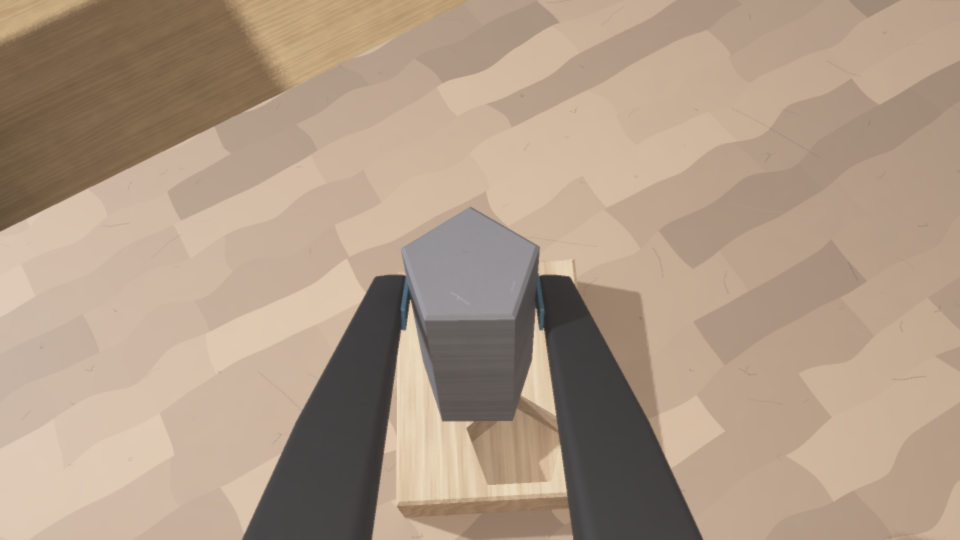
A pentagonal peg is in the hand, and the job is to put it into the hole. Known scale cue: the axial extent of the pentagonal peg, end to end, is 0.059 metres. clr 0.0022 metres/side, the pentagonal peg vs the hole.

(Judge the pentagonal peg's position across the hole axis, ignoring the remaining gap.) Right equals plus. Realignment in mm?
9 mm
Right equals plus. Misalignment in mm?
-9 mm
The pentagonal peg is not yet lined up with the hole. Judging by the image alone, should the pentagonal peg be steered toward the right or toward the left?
Toward the right
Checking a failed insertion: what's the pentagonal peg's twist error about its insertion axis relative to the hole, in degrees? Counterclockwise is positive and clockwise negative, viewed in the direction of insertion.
-2°
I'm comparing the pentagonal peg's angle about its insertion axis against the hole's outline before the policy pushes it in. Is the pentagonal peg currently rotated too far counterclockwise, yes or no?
No.
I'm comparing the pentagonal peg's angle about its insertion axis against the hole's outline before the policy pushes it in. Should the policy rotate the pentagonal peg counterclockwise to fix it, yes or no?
Yes.
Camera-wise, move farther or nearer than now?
Farther
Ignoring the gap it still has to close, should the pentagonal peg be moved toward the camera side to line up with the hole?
No
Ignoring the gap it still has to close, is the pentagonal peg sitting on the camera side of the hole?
Yes
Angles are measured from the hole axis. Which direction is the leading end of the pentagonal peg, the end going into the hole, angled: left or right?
left
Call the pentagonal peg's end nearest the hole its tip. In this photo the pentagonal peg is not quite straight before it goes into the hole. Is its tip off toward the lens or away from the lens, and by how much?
Toward the lens, 2°
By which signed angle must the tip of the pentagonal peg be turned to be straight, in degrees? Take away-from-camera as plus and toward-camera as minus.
+2°
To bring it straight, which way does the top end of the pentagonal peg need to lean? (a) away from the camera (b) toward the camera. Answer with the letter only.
b
